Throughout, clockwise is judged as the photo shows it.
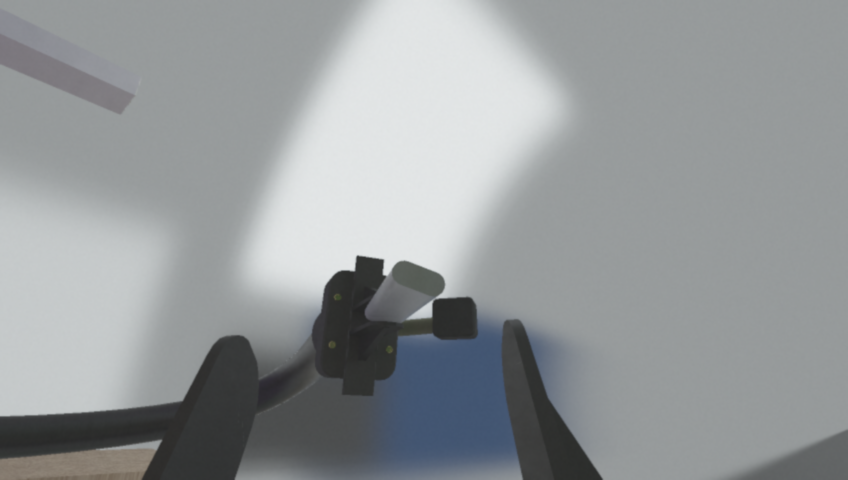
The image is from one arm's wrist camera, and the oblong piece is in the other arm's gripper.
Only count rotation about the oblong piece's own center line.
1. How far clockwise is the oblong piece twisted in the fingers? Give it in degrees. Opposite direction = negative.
16
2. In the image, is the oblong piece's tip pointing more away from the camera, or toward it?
Toward
